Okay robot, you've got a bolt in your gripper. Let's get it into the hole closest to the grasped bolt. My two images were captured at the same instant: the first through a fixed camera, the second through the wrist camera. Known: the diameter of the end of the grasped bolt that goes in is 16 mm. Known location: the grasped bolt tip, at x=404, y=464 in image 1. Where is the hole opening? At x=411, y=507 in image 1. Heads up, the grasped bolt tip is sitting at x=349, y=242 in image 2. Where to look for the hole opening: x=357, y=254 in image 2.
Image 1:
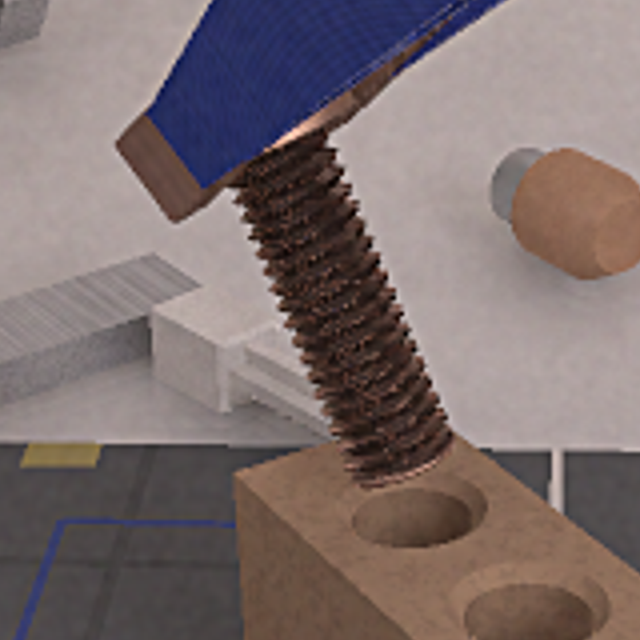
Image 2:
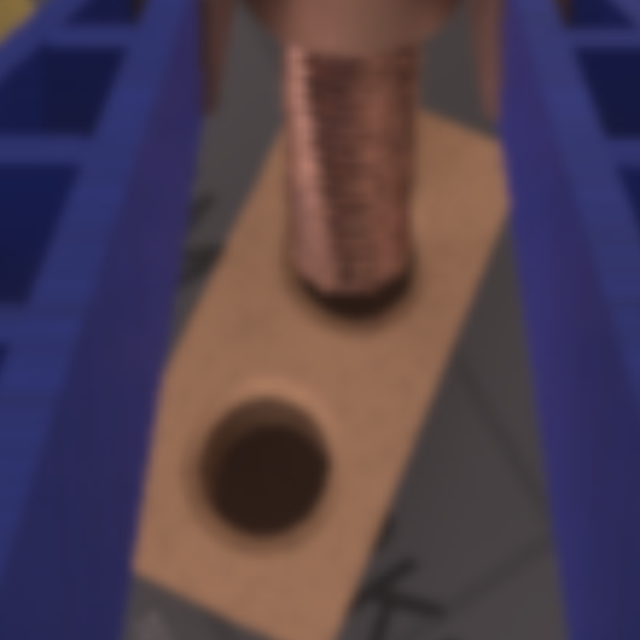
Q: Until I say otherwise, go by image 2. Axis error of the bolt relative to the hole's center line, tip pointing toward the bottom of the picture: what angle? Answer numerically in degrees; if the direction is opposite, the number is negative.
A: 24

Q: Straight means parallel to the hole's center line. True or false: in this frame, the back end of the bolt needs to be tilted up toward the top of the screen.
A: False

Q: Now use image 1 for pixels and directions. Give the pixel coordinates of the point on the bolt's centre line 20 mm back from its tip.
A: x=348, y=328

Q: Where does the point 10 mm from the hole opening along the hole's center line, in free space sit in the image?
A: x=409, y=442

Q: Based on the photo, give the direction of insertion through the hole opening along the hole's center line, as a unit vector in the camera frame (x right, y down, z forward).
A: [0.06, 0.94, 0.32]

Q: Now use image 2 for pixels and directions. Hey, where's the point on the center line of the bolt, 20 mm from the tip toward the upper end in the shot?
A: x=350, y=140

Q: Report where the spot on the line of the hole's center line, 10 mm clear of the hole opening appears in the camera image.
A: x=358, y=238

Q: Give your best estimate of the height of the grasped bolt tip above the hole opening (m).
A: 0.007

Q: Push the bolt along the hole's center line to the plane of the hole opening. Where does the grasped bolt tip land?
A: x=349, y=254

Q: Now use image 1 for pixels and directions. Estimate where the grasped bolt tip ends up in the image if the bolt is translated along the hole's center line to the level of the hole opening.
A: x=406, y=510
